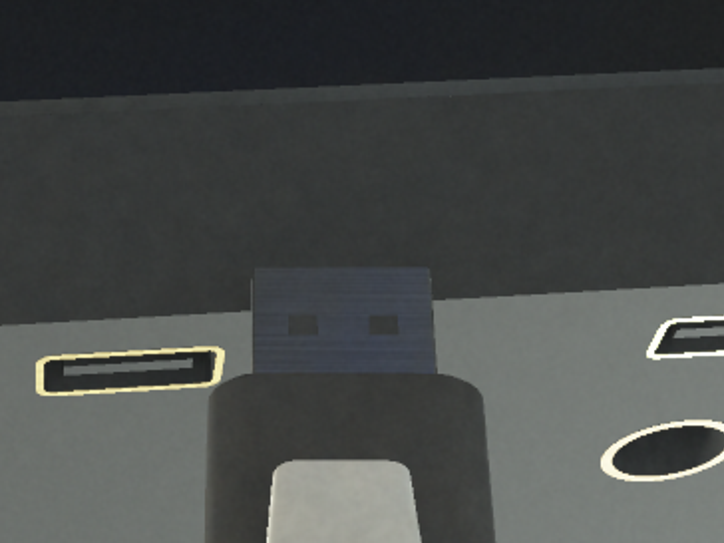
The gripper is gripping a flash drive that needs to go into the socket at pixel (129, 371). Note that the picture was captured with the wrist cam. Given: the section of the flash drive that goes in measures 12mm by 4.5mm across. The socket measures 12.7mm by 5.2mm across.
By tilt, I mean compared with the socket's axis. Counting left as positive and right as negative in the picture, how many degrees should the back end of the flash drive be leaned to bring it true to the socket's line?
-5.6°

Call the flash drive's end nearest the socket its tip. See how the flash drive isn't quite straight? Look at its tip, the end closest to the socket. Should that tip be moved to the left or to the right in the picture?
Left

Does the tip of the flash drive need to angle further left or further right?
Further left

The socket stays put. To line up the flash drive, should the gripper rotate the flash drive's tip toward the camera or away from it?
Rotate the tip 16.9° toward the camera.

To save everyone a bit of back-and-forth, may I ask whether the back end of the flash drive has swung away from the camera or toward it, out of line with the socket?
Toward

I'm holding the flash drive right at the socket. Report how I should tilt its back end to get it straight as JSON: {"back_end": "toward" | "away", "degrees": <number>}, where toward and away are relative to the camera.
{"back_end": "away", "degrees": 16.9}

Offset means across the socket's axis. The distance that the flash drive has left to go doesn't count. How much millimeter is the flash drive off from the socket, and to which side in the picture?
16 mm to the right

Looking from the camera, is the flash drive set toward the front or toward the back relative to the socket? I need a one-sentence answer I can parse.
It is set toward the front.

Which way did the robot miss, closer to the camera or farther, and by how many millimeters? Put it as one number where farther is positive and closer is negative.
-13 mm

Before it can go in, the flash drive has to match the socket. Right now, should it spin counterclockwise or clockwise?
clockwise
